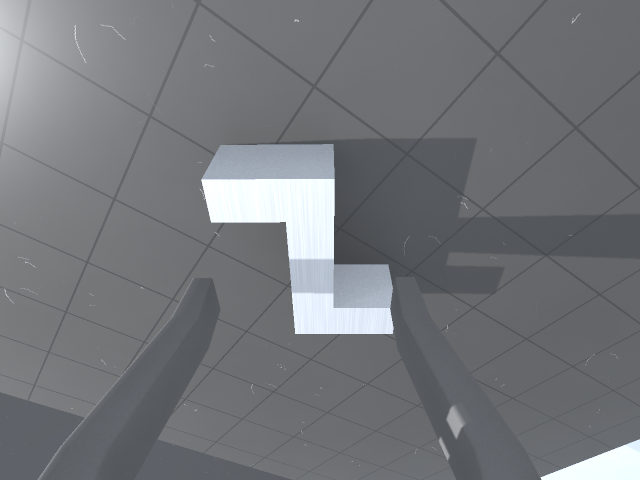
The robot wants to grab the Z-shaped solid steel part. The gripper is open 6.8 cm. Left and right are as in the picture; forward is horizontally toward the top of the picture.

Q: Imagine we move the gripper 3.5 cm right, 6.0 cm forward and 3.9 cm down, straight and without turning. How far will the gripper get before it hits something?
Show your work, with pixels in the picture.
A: Path of the gripper's tip: (303, 294) to (397, 105)
Height above the table: 4.0 cm to 0.1 cm
After 2.4 cm, a finger hits the Z-shaped solid steel part at (236, 222).
Answer: About 2.4 cm

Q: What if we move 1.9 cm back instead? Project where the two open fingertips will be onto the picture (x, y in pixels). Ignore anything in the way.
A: (224, 326) and (386, 326)
